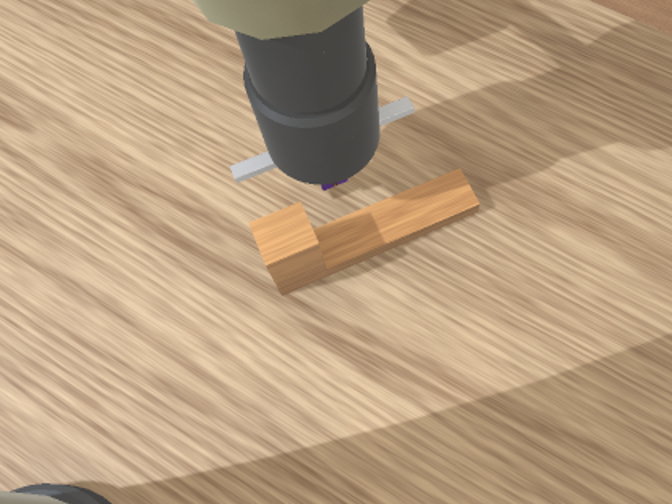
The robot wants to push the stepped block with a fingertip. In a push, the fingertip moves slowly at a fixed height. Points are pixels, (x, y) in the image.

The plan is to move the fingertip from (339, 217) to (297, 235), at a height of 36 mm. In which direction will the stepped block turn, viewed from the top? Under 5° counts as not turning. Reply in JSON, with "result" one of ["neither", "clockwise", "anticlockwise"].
{"result": "neither"}

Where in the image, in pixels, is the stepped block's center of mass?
(337, 237)

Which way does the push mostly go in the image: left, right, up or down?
left
